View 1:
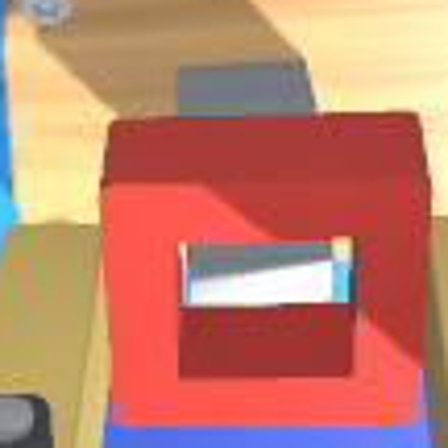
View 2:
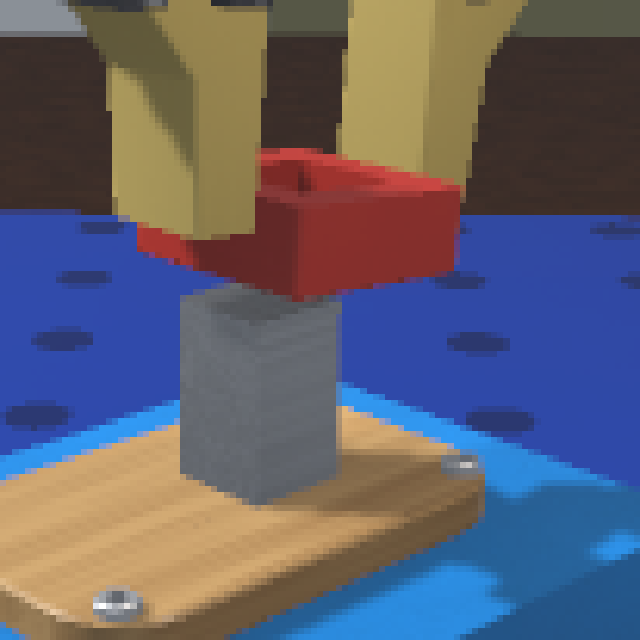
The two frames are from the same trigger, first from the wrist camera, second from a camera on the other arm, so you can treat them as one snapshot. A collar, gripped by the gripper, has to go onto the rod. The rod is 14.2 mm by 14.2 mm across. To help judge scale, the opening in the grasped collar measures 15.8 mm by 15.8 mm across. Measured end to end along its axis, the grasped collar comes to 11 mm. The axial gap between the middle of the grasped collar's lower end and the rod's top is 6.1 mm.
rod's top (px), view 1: (262, 248)
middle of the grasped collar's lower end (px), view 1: (265, 238)
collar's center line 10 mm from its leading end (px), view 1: (266, 306)
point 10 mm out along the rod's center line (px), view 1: (272, 312)
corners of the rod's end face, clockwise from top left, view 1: (189, 194), (336, 185), (331, 299), (191, 308)
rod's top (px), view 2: (259, 298)
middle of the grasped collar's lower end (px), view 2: (294, 261)
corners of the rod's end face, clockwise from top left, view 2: (179, 297), (261, 274), (340, 299), (257, 324)
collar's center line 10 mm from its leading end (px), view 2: (300, 181)
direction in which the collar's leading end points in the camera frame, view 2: [-0.06, 0.96, 0.26]
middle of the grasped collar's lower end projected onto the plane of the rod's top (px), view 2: (294, 308)
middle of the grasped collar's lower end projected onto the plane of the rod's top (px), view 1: (259, 201)
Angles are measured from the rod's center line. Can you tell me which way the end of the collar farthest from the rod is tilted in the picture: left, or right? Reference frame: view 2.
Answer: Right
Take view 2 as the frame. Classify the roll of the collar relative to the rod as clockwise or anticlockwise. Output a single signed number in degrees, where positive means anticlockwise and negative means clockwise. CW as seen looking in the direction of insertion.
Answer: 1
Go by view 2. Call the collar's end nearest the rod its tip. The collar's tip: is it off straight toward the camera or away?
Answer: Toward, by 4°.
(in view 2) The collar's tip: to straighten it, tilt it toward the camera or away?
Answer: Away, by 4°.
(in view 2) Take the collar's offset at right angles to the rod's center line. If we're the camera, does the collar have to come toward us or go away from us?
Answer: away from us
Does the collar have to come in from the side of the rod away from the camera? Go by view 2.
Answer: No
